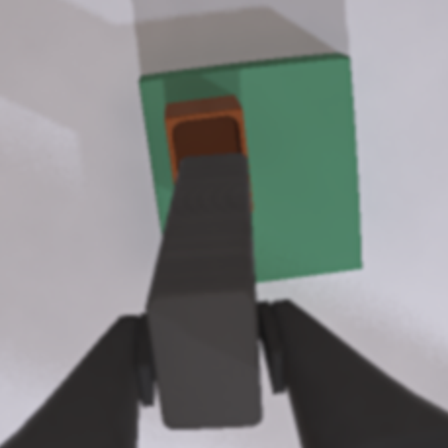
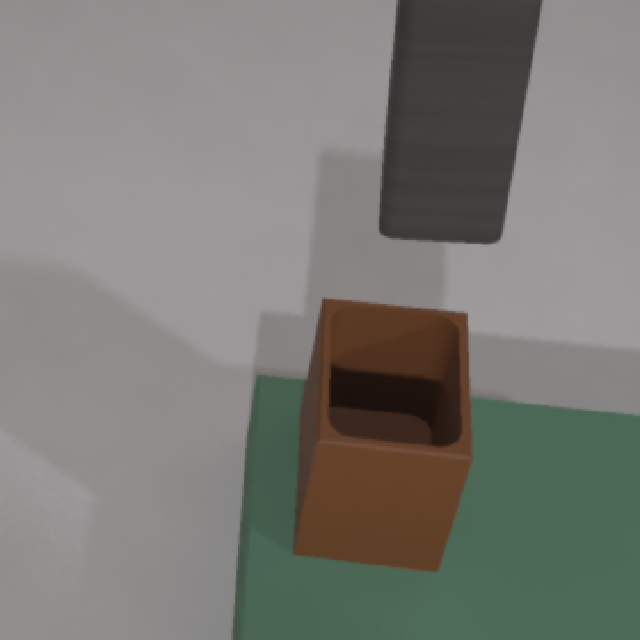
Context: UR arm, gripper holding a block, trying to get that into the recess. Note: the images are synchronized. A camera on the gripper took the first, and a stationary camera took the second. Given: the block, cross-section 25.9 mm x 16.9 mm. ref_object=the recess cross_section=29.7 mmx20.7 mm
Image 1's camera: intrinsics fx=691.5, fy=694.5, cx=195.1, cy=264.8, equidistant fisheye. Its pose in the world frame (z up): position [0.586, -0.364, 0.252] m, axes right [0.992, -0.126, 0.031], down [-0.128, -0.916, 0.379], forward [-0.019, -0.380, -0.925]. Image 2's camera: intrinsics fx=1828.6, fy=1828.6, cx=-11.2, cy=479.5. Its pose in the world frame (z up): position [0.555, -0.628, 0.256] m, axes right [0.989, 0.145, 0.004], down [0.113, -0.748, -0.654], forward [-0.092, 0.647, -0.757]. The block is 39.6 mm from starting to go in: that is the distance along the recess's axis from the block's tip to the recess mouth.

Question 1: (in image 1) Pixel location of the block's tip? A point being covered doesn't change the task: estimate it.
(217, 203)
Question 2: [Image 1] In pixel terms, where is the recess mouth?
(210, 165)
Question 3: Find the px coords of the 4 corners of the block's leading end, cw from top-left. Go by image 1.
(180, 158), (246, 153), (252, 247), (190, 251)
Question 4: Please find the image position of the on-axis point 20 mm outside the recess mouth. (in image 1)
(213, 183)
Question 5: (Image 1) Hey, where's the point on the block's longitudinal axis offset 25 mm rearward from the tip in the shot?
(214, 244)
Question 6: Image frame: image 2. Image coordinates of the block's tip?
(441, 180)
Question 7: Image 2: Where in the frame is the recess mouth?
(395, 374)
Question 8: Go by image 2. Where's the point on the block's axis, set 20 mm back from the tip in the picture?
(456, 69)
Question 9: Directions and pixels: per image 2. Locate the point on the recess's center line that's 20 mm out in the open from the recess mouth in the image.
(417, 281)
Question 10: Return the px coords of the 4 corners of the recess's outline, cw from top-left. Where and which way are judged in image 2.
(331, 303), (458, 316), (462, 449), (327, 434)
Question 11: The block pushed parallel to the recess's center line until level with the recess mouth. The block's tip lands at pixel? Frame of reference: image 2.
(394, 373)
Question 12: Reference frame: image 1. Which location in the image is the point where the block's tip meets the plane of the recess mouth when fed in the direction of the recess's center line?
(209, 165)
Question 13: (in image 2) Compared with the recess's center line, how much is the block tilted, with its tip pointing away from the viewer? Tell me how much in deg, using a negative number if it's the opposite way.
4
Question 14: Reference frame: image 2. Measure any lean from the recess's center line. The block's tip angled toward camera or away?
away
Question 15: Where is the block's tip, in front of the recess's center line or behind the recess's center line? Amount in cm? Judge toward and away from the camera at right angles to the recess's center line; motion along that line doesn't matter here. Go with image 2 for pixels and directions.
0.01 cm behind
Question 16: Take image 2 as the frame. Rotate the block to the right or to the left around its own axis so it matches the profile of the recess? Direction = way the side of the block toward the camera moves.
Right
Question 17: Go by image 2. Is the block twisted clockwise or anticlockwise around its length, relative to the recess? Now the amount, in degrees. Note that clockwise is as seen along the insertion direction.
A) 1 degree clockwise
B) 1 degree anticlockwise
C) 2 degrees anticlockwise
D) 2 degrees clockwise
D
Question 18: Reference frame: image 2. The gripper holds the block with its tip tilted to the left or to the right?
The tip is tilted to the right.
